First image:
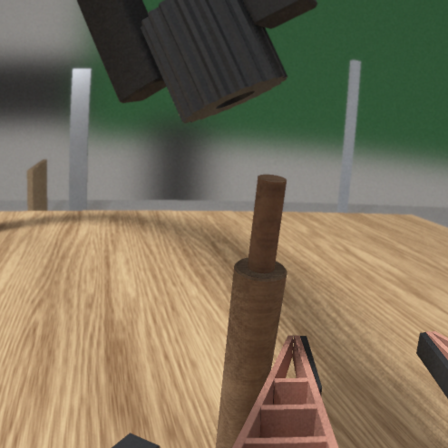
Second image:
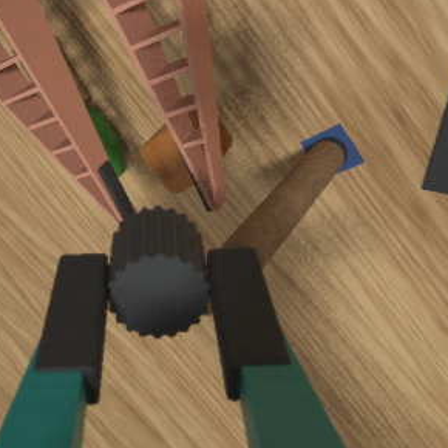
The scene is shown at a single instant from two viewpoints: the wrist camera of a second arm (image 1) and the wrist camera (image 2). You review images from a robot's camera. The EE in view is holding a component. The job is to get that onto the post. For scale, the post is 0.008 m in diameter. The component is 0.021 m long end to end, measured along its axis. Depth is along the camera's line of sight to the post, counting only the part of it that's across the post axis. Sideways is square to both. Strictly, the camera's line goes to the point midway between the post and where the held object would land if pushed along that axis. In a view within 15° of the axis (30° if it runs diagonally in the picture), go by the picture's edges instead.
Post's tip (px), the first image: [272, 178]
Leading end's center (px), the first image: [235, 99]
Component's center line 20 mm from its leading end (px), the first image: [195, 12]
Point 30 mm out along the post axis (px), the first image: [285, 68]
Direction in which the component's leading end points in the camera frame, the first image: [0.40, 0.90, 0.17]
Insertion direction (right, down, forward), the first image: [-0.10, 0.92, 0.39]
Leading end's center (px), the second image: [156, 246]
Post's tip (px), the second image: [201, 304]
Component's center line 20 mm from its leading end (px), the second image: [158, 294]
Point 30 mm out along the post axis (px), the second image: [150, 365]
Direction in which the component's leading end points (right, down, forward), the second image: [0.01, -0.49, 0.87]
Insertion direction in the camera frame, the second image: [0.54, -0.44, 0.72]
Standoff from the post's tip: 23 mm
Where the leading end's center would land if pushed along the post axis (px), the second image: [200, 206]
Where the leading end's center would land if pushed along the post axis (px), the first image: [224, 211]
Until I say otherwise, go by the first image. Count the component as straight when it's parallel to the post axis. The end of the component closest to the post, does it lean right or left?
It leans right.
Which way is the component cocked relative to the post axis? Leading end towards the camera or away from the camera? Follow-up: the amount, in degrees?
Towards, 12 degrees
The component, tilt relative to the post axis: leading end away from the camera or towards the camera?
Towards
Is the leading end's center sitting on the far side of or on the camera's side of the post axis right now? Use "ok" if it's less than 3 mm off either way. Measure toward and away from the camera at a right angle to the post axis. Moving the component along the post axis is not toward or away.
Camera's side
